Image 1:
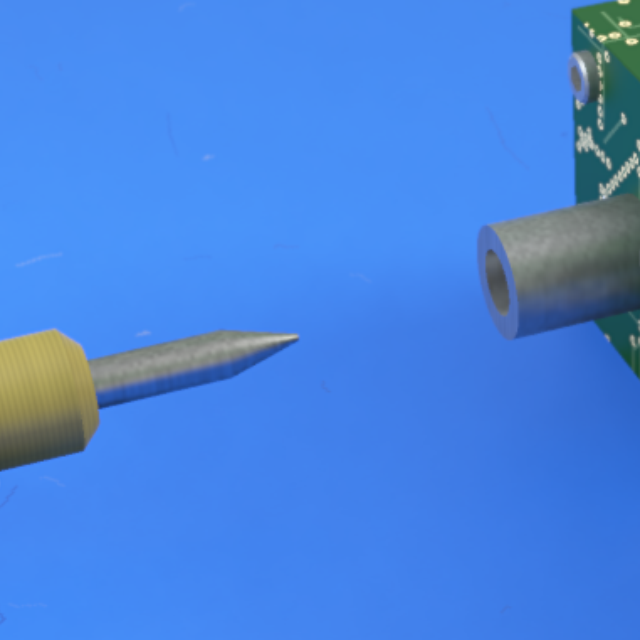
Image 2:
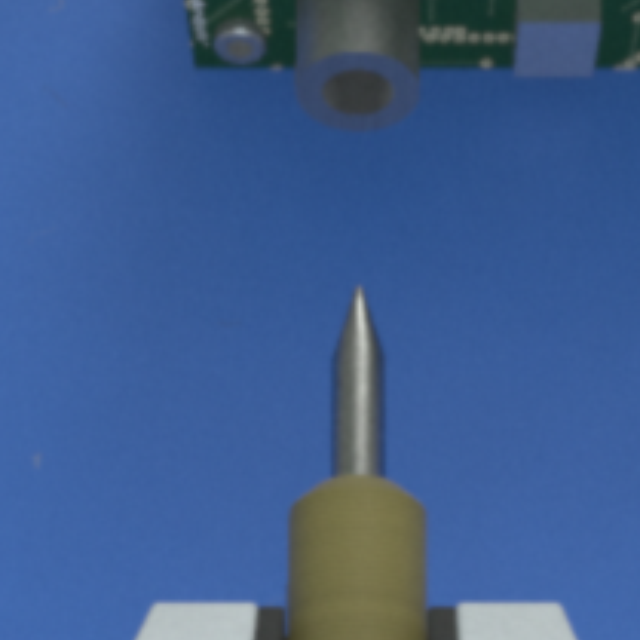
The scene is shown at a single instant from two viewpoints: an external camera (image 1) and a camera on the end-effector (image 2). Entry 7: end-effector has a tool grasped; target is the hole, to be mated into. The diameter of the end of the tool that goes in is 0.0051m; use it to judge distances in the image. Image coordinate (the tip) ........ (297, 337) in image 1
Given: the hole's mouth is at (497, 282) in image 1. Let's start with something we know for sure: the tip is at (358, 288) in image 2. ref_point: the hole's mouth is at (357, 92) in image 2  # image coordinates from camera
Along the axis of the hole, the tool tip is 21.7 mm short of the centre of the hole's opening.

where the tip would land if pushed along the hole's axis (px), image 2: (360, 98)
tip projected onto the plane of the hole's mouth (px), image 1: (498, 290)
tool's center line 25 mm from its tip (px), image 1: (54, 393)
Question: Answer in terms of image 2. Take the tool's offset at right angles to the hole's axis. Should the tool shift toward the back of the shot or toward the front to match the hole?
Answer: Toward the front
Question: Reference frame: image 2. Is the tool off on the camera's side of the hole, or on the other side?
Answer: the other side
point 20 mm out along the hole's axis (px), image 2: (356, 267)
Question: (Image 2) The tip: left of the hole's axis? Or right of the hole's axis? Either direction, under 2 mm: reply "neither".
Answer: neither
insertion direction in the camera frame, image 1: [0.93, -0.22, 0.29]
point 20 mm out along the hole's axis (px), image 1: (312, 325)
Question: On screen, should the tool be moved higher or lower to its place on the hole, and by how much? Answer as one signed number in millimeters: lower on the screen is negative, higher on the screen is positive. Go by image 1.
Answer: +1 mm
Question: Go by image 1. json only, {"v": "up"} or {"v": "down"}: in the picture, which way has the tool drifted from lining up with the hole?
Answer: {"v": "down"}
